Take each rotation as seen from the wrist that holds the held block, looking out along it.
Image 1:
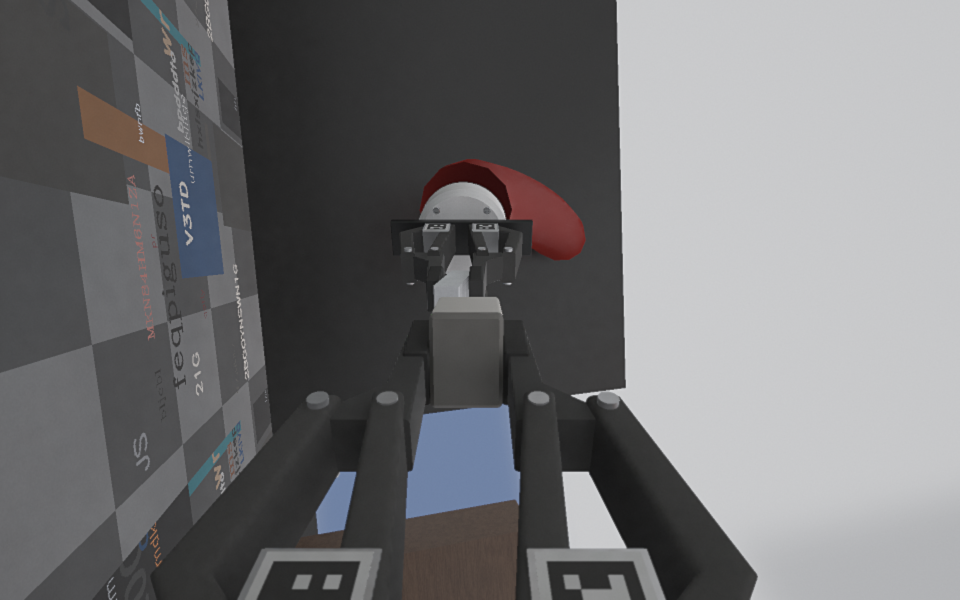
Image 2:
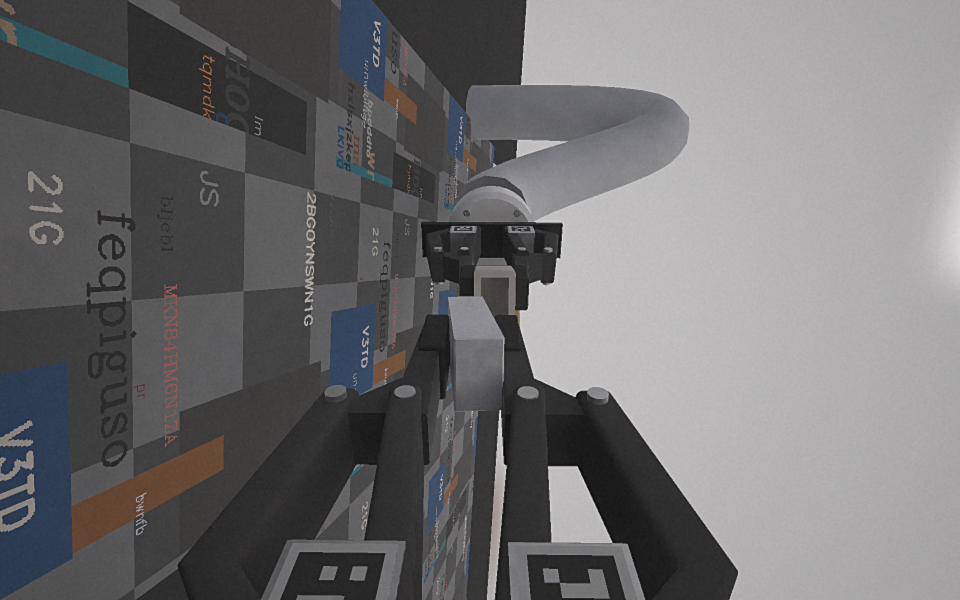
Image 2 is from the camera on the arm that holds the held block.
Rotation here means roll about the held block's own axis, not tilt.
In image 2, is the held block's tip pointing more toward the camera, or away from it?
away

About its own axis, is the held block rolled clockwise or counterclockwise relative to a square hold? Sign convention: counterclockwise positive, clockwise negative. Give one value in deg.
0
